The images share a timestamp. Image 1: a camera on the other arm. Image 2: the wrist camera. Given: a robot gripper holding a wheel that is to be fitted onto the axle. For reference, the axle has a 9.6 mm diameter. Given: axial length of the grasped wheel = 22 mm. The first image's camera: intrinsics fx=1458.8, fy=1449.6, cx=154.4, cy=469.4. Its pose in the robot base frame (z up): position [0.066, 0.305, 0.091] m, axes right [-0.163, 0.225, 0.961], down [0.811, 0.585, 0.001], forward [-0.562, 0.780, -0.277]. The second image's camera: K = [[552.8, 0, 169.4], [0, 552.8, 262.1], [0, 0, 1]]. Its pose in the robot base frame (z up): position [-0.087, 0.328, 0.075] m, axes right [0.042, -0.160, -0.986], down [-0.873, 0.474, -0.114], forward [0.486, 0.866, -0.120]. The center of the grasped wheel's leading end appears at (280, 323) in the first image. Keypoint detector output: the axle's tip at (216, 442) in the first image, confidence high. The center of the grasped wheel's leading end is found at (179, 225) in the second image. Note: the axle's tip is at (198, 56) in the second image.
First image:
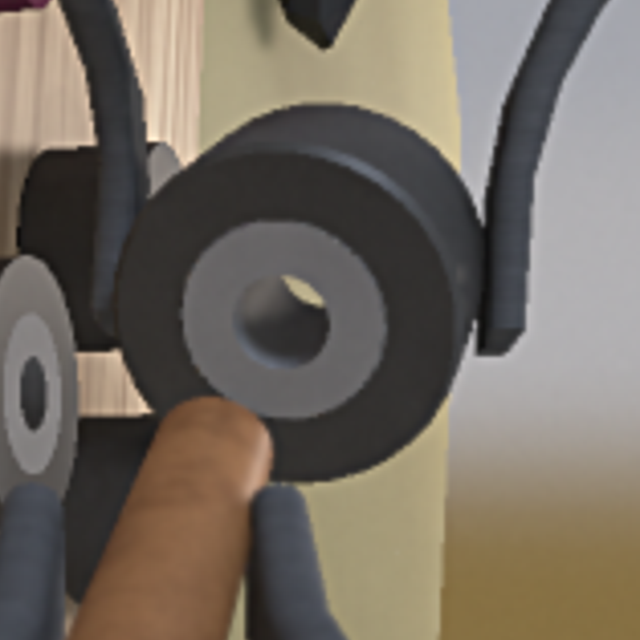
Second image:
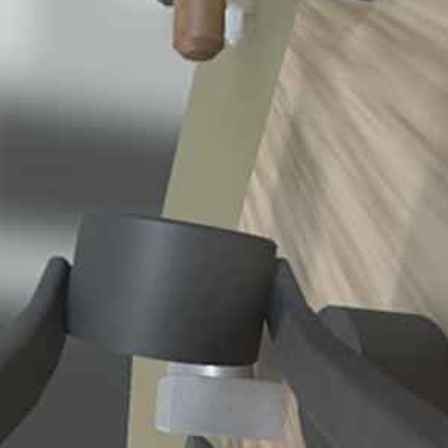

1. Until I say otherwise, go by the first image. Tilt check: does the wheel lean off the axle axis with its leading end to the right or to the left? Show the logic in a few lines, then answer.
Leading end at (280, 323)
20 mm back along its center line: (320, 268)
If it were straight, that would be at (297, 266)
The difference has a component of 22.6 px to the right
At about 8.86 px/mm, that's 22.6 / 8.86 = 2.6 mm
Its rear end leans asin(2.6 / 20) = 7° that way, so its leading end points to the left
So: left
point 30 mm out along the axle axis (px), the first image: (256, 324)
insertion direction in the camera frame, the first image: [-0.17, 0.42, -0.89]
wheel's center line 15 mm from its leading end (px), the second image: (166, 305)
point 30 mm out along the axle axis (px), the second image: (192, 219)
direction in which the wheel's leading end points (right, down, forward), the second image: [0.16, -0.99, -0.02]
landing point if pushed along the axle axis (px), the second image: (185, 56)
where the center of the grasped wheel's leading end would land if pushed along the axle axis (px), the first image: (244, 446)
